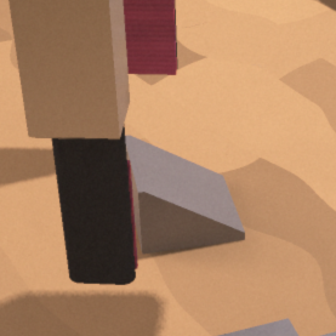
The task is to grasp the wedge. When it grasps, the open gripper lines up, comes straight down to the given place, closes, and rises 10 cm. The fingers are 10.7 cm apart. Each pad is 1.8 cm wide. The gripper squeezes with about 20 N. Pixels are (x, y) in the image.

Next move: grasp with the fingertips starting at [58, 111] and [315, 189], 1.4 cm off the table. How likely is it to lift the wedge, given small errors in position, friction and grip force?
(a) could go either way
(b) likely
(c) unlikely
c
